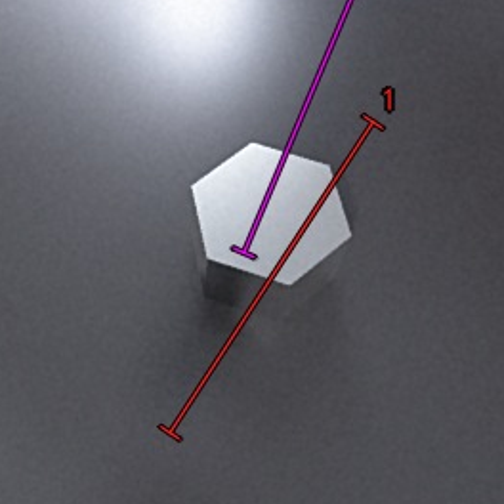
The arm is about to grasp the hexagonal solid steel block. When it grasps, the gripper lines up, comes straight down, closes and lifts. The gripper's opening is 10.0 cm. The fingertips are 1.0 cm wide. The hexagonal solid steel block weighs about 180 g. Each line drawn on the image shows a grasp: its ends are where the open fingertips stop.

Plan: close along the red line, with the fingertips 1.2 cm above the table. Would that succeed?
Yes.
